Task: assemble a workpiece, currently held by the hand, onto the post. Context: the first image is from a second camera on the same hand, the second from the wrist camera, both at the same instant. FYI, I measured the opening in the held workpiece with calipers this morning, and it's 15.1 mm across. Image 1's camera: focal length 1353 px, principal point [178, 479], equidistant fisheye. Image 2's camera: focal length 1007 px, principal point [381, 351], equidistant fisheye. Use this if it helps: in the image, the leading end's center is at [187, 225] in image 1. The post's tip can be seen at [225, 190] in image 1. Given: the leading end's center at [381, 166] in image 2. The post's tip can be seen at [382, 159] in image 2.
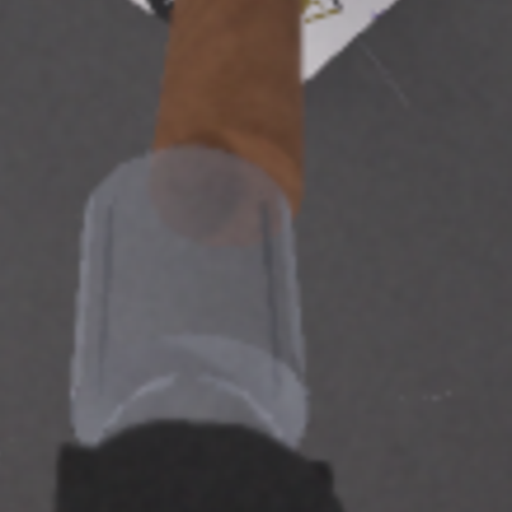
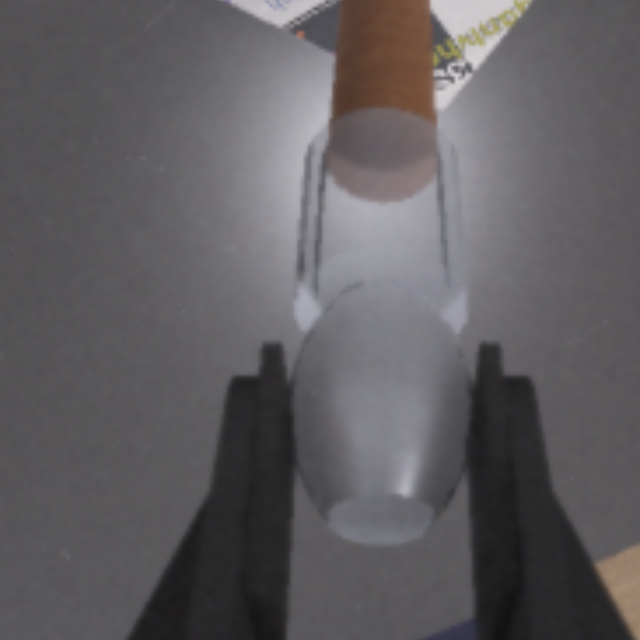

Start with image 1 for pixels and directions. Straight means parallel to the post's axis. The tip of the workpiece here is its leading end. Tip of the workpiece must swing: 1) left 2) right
2
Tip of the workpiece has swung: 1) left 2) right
1
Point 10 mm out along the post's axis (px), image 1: [220, 260]
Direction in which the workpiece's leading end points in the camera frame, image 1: [0.00, -0.78, 0.62]
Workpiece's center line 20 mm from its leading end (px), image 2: [381, 284]
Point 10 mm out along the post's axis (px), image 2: [381, 207]
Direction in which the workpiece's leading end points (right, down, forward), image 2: [0.00, -0.78, 0.62]
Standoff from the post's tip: 6 mm
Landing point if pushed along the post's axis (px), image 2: [381, 140]
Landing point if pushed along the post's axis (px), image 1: [191, 187]
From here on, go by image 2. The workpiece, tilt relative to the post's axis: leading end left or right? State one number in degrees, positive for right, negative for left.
-0.7
